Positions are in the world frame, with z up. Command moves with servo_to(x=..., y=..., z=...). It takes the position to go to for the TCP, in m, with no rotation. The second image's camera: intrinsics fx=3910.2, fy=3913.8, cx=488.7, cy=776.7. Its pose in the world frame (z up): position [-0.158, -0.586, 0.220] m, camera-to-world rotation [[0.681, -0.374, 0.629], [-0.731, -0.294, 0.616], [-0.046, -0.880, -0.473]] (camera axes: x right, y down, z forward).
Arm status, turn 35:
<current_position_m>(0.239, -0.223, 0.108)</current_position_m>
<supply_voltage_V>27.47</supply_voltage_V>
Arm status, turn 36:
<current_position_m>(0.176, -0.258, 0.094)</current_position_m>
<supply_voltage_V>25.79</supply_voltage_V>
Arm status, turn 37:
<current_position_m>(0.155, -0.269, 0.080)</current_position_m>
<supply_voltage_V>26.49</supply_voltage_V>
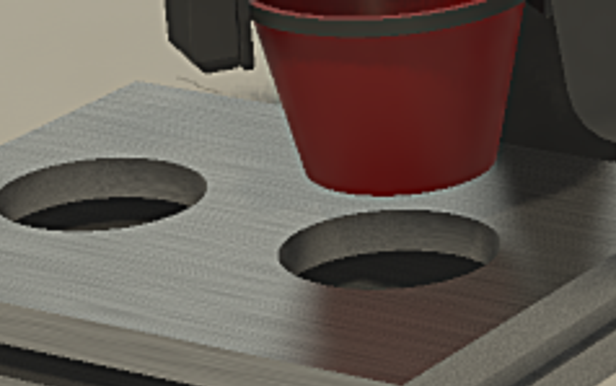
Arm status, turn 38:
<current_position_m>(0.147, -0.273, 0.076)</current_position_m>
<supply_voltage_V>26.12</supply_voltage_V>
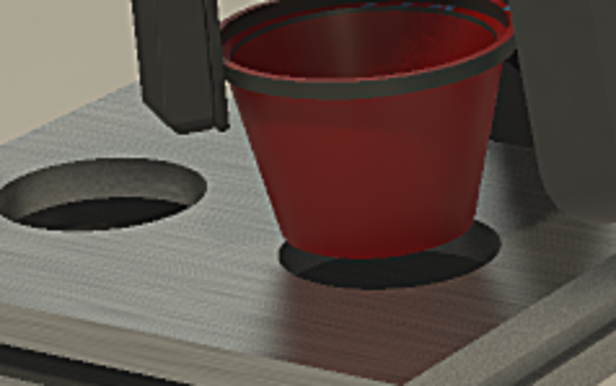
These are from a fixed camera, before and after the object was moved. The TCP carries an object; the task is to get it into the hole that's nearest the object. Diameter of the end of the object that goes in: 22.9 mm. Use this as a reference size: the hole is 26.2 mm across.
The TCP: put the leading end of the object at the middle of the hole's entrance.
servo_to(x=0.145, y=-0.277, z=0.074)
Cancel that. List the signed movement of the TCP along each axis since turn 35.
(-0.092, -0.050, -0.032)
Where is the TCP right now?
(0.147, -0.273, 0.076)
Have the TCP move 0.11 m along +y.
servo_to(x=0.147, y=-0.163, z=0.076)
